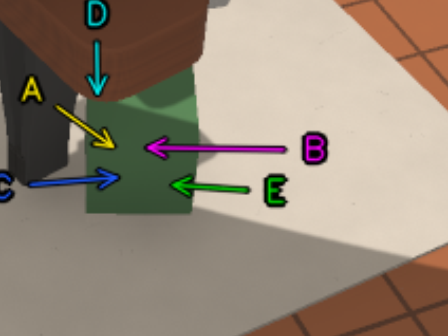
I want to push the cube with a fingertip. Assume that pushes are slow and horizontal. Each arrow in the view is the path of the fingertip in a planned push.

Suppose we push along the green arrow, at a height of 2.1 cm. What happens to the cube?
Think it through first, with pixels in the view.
The push goes from (247, 190) to (173, 184).
In the view, it goes mostly left.
The center of mass is at (139, 139). Projected to the push's height, it's at (138, 145).
The push's line passes below the center of mass.
Pushing left, below the center of mass, turns it clockwise.
Answer: It slides, and turns clockwise by about 25° (seen from above).
